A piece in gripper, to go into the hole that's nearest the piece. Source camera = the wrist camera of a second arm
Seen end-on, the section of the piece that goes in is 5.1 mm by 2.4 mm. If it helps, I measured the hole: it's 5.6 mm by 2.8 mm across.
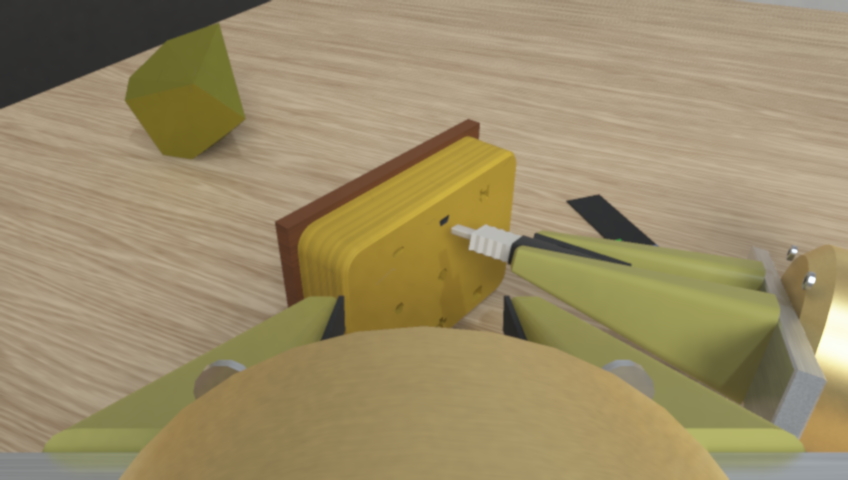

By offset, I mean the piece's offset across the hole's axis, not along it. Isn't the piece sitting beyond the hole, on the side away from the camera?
No
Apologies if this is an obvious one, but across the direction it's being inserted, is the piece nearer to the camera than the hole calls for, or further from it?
nearer
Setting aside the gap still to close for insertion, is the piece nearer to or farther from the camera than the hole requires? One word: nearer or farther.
nearer
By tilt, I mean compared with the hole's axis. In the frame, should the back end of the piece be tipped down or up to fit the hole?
down
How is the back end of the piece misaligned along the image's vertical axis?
Tilted up
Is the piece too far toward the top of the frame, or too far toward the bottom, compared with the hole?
Too far toward the bottom
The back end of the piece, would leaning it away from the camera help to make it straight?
No
